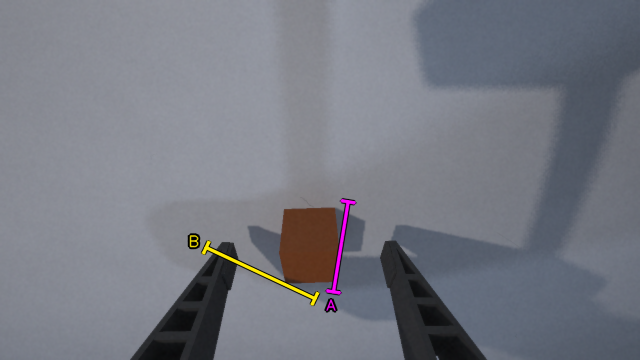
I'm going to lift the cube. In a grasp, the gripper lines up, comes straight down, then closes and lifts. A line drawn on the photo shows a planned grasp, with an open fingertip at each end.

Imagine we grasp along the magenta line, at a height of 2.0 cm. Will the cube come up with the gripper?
Yes.

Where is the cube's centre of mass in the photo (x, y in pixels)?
(310, 245)
